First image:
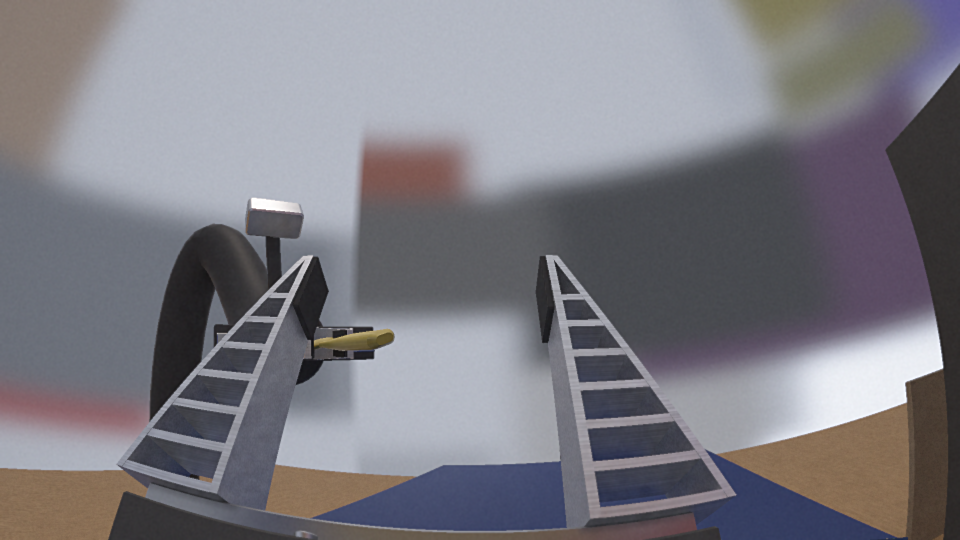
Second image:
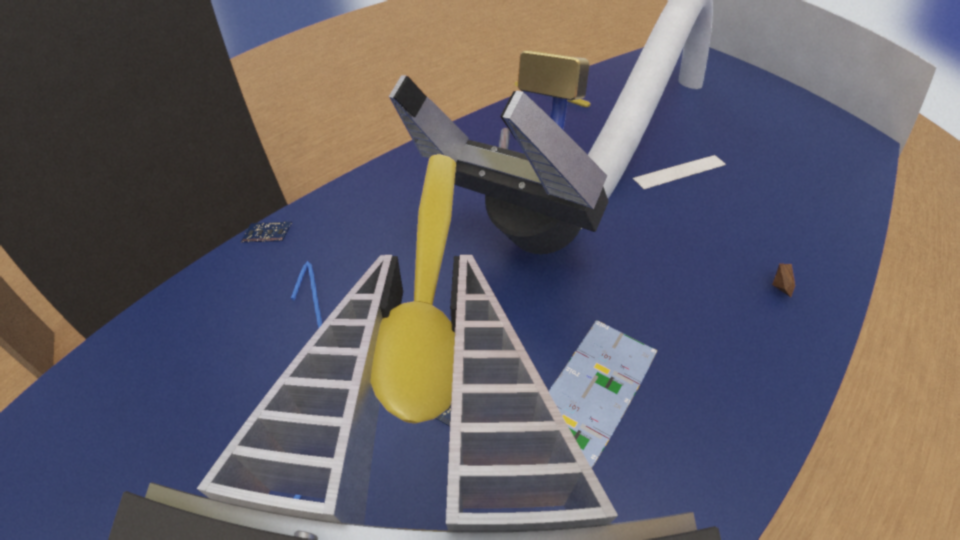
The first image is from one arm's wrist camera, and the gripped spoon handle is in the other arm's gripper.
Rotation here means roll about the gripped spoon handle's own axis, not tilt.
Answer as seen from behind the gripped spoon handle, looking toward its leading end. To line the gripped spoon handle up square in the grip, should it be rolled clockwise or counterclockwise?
counterclockwise
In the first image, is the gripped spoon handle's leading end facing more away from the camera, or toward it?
toward
